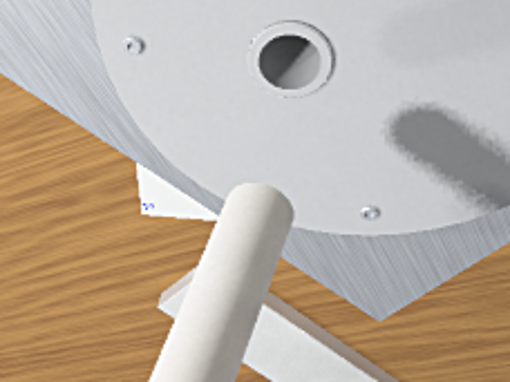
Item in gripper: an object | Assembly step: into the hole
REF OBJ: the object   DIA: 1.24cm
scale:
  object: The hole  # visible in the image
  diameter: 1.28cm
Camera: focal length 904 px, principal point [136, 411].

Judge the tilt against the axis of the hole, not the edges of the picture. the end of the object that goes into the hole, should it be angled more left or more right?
left
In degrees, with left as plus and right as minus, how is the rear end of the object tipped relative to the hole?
+7°
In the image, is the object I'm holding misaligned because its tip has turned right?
Yes
